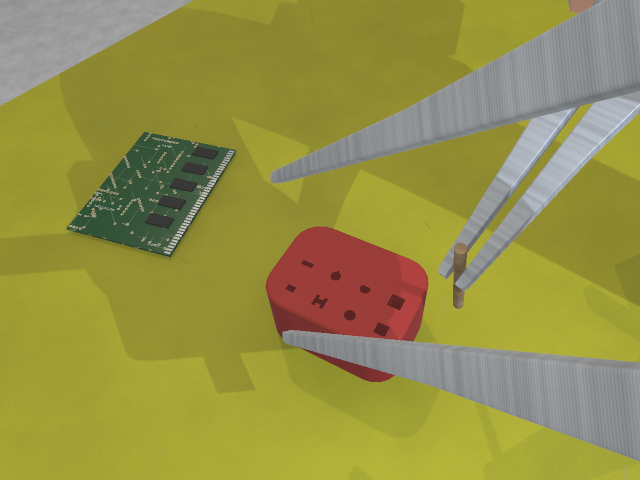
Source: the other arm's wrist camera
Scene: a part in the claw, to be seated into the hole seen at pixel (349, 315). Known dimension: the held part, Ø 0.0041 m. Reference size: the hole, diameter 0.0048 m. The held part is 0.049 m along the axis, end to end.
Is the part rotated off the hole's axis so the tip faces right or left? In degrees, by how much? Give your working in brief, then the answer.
Tip at [458, 303]
30 mm back along its center line: [459, 272]
If it were straight, that would be at [470, 259]
The difference has a component of 10.3 px left
At about 2.99 px/mm, that's 10.3 / 2.99 = 3.4 mm
Its back end leans asin(3.4 / 30) = 7° that way, so its tip points right
So: 7° right

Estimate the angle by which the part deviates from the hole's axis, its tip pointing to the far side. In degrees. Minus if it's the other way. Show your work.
Tip at [458, 303]
30 mm back along its center line: [459, 272]
If it were straight, that would be at [470, 259]
The difference has a component of 13.3 px to the near side
At about 2.35 px/mm, that's 13.3 / 2.35 = 5.7 mm
Its back end leans asin(5.7 / 30) = 11° that way, so its tip points to the far side
So: 11

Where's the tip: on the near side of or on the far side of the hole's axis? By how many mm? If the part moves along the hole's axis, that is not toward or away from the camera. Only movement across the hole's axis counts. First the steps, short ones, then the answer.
Tip at [458, 303], hole at [349, 315]
Gap along the axis ≈ 3.5 mm
Pushed straight in, it lands at [456, 308]
Its miss has a component of 22.5 px to the far side
Scale that way ≈ 2.18 px/mm
Offset = 22.5 / 2.18 = 10.3 mm
So: 10.3 mm to the far side

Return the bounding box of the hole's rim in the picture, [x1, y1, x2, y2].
[343, 310, 355, 320]

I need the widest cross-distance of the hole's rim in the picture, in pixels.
12

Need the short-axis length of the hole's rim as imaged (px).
10

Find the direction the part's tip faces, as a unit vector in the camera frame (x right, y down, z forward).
[0.21, 0.47, 0.85]

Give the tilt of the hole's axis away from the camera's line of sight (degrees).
29
